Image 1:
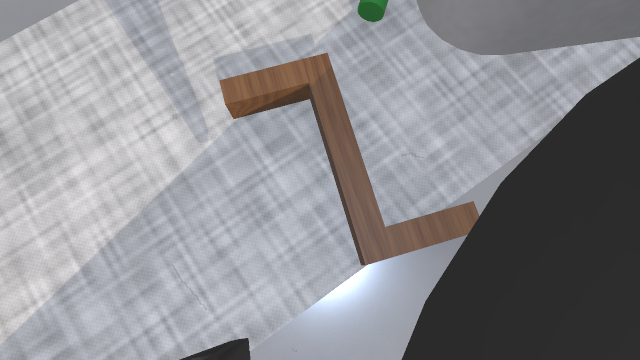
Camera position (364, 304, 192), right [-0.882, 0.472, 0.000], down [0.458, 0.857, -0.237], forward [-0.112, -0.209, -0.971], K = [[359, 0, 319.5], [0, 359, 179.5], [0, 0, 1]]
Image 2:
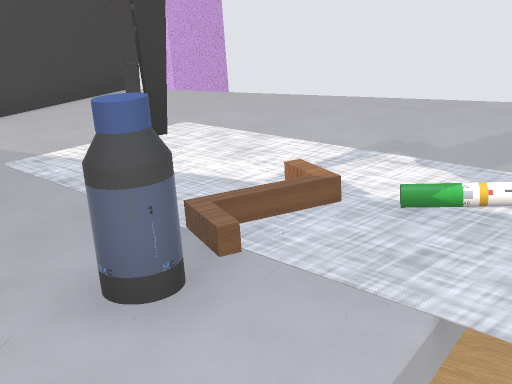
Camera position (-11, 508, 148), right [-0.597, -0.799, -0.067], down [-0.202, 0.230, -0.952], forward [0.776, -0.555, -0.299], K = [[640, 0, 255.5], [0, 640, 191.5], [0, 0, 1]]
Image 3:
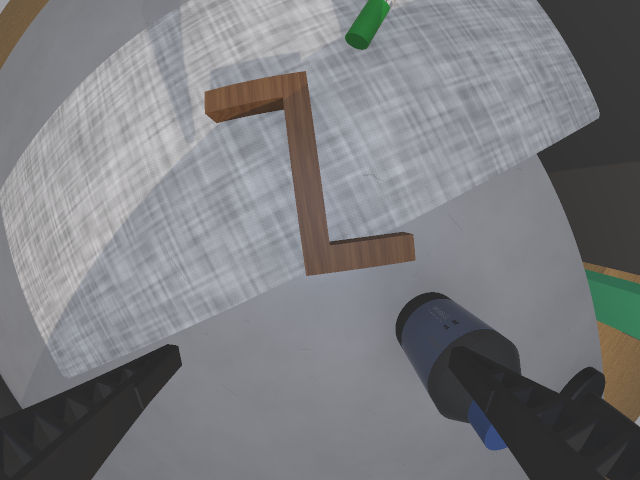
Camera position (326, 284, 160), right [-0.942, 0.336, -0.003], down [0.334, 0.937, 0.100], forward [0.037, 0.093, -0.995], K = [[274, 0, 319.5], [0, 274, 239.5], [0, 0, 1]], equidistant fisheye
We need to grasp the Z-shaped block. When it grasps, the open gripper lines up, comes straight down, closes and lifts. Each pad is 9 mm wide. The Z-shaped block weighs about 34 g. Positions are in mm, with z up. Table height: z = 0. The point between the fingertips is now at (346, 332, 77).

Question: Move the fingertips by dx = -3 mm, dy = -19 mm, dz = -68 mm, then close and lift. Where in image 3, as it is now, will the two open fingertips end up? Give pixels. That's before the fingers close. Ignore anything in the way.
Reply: (225, 271) and (398, 271)

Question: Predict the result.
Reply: A finger catches its edge, and pushes it aside.

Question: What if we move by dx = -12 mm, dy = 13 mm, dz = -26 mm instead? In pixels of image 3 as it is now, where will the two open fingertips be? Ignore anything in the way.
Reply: (237, 347) and (452, 342)

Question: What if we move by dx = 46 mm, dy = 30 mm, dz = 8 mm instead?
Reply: (134, 430) and (357, 460)
